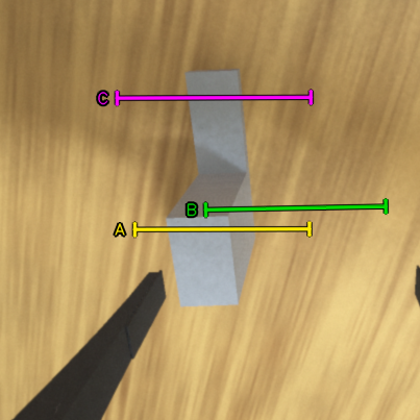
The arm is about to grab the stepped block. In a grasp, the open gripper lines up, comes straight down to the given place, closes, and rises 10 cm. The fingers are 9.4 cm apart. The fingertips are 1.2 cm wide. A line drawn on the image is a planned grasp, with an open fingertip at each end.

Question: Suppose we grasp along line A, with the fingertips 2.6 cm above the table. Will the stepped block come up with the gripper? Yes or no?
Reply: Yes
